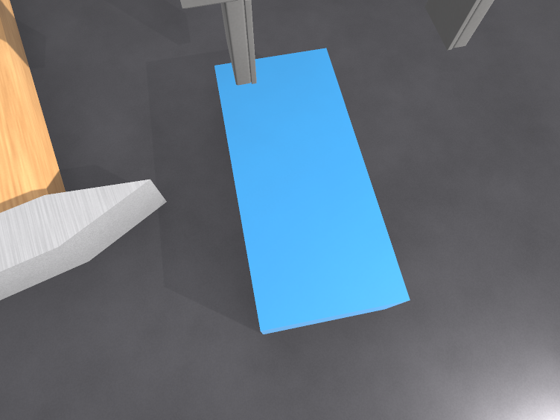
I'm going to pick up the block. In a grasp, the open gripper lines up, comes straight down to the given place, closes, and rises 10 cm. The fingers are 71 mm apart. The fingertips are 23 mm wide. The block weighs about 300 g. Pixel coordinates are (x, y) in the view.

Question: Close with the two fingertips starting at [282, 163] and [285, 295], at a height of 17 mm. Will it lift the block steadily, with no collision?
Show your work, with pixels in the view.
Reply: Way in: a finger hits the block at [261, 144].
Answer: No.
